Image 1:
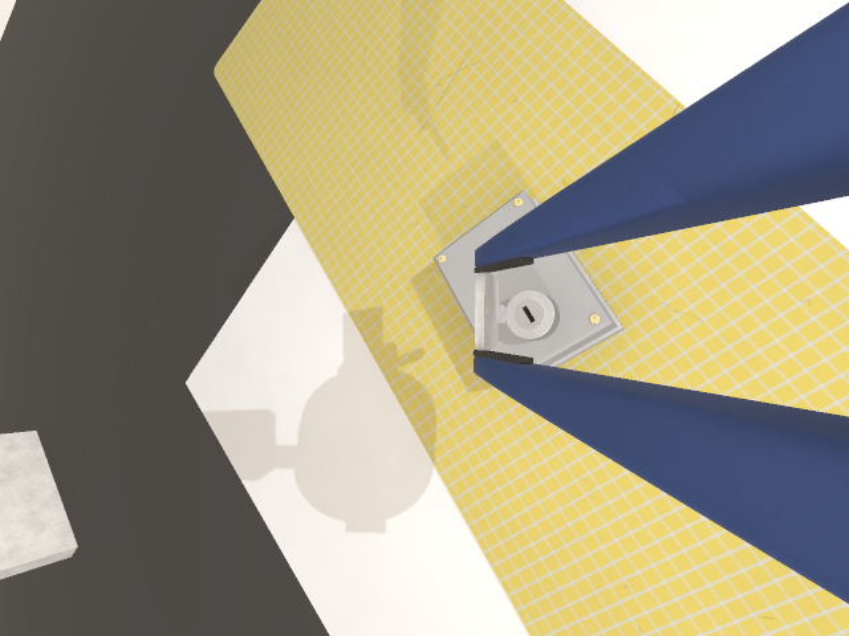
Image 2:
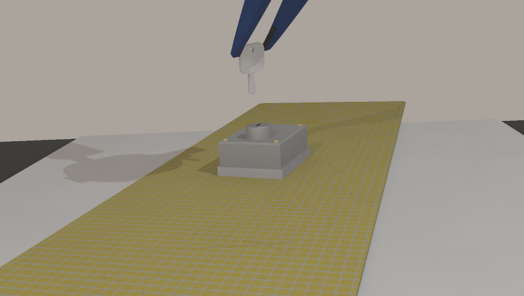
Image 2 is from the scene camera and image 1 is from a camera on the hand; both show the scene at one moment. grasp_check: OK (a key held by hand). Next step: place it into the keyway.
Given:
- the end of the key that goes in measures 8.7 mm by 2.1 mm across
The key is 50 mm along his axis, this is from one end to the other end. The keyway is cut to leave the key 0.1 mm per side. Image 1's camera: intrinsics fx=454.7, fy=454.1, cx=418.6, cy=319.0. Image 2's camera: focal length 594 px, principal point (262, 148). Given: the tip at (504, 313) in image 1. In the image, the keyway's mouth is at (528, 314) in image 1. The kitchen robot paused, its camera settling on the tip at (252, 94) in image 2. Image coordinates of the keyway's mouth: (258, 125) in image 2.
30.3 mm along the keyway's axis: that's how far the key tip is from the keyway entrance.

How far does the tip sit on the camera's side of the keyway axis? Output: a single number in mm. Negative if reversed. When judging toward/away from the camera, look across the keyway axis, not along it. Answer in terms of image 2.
-0.4
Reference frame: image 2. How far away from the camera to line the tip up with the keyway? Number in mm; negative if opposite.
-0.4
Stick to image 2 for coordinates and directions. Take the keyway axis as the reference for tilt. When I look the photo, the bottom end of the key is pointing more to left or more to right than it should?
left
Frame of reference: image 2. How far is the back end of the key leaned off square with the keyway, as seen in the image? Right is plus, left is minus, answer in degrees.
2°
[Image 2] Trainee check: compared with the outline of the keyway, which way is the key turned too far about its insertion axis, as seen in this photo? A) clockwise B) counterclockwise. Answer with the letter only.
A
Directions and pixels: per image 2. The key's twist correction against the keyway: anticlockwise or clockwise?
The twist correction is anticlockwise.
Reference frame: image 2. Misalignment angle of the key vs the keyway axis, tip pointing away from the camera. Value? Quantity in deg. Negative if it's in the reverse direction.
11
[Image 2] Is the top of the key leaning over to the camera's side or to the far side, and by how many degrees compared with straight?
To the camera's side, 11 degrees.
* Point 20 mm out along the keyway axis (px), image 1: (516, 310)
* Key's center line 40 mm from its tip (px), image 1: (485, 311)
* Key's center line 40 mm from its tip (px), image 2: (251, 53)
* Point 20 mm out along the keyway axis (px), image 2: (256, 104)
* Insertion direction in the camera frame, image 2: [0.06, 0.97, 0.23]
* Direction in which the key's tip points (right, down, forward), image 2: [0.03, 0.91, 0.41]
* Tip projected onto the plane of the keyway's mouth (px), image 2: (254, 125)
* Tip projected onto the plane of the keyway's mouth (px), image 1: (524, 319)
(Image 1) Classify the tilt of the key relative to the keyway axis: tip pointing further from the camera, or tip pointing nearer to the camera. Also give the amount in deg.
Further, 11 degrees
